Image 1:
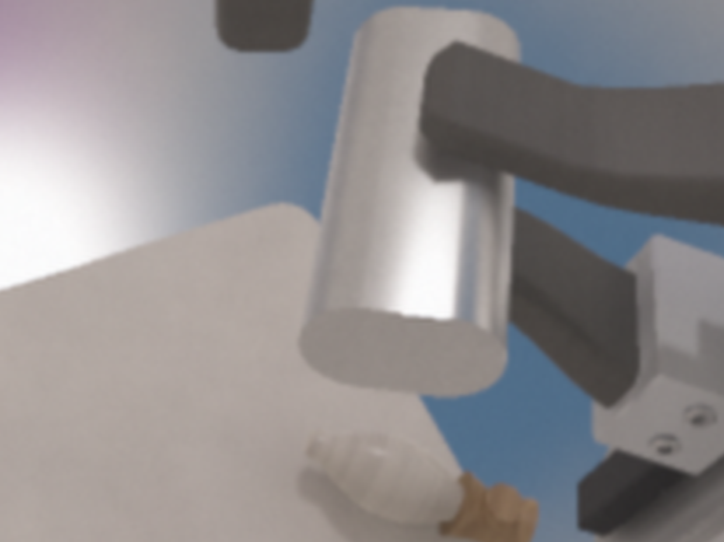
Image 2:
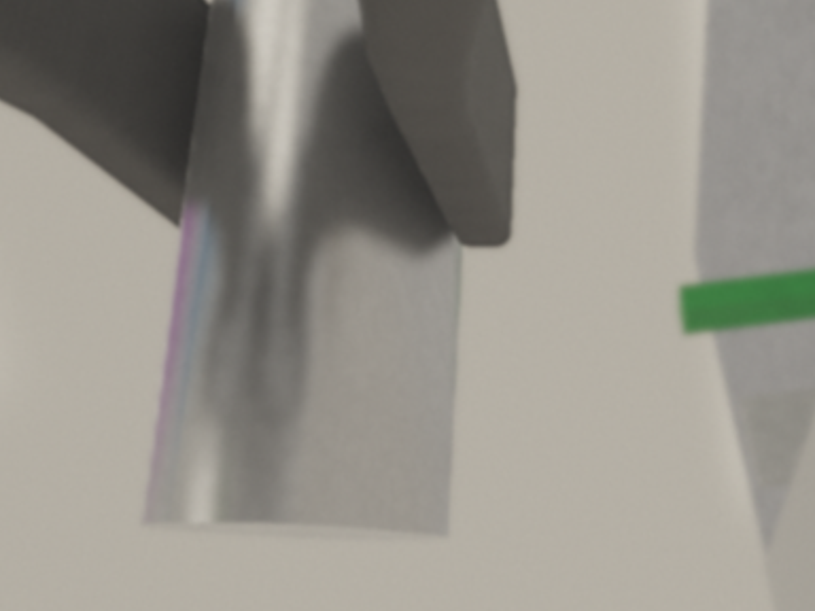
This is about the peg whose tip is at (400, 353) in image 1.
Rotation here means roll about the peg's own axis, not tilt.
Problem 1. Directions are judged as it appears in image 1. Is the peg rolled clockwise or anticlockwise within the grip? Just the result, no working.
anticlockwise
